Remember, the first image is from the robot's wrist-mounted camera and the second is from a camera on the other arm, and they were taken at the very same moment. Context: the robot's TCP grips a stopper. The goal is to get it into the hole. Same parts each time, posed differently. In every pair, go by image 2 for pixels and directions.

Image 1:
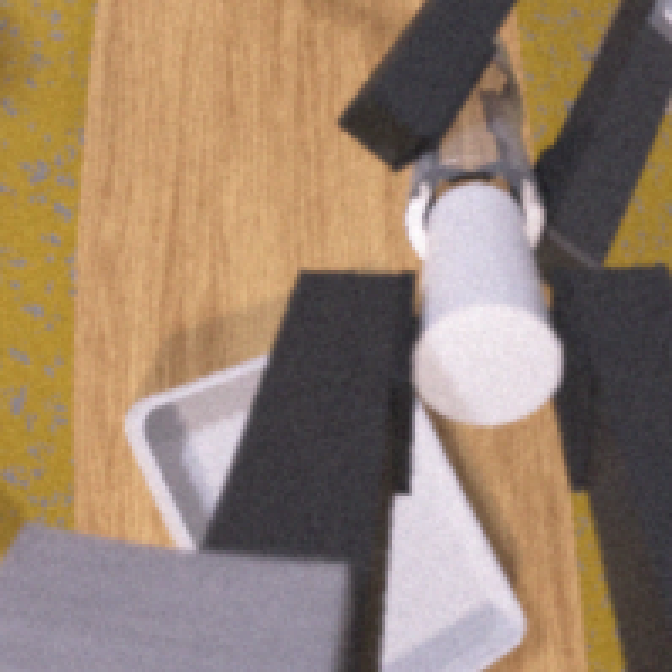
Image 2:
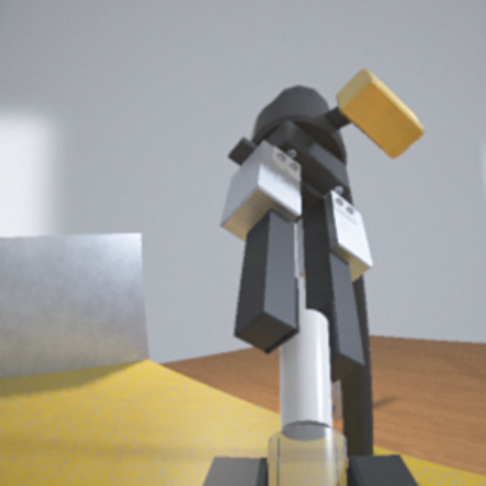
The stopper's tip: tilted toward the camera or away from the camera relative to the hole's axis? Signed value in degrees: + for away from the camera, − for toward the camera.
0
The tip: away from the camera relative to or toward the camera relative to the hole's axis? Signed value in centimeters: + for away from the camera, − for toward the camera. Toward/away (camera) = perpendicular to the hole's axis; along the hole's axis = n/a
0.00
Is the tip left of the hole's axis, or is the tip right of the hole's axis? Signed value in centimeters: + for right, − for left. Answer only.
-0.01
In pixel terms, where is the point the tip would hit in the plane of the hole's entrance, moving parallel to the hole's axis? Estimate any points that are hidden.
(306, 441)
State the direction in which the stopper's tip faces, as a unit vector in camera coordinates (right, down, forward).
[0.00, 0.68, -0.73]

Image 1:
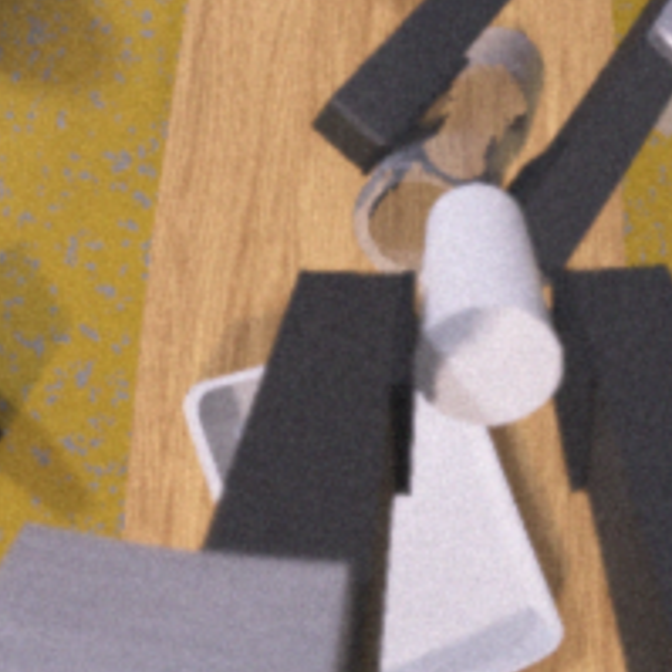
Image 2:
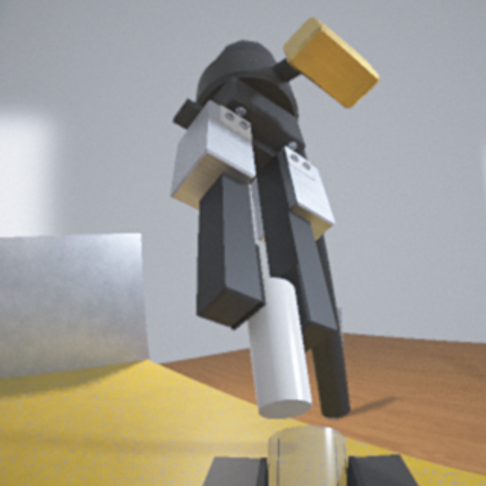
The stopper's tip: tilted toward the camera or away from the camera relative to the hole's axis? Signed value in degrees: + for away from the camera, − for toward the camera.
7
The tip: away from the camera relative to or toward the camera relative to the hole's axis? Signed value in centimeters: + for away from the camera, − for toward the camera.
-0.94
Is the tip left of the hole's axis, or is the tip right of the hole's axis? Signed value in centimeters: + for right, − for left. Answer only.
-0.62
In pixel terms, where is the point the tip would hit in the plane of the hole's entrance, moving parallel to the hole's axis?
(285, 428)
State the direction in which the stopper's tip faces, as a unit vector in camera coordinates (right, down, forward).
[0.14, 0.75, -0.65]
